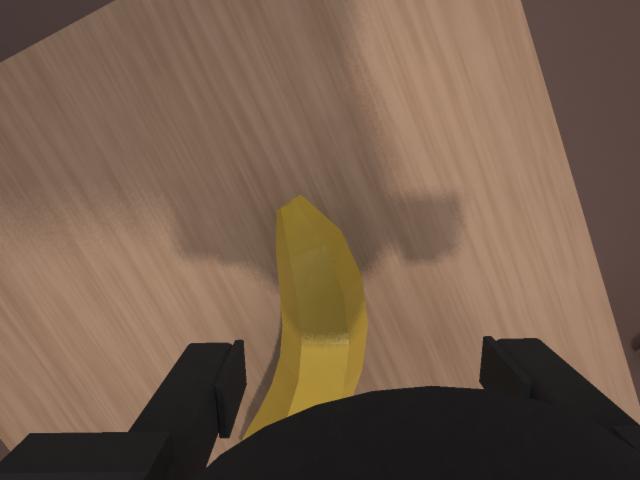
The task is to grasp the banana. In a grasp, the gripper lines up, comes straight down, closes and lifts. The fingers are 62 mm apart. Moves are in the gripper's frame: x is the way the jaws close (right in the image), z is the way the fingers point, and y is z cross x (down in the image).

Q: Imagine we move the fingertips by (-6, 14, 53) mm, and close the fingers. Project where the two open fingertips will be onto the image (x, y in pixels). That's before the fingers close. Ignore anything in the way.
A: (259, 321) and (409, 319)

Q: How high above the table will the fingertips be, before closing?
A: 11 mm

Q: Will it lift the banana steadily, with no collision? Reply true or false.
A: true
